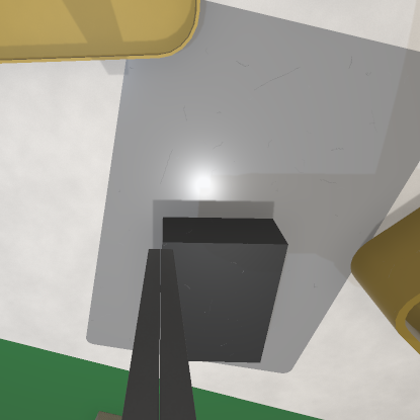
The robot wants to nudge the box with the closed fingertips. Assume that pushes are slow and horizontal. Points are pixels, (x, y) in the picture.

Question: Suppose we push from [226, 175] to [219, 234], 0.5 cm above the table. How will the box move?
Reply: It slides along with almost no turn.
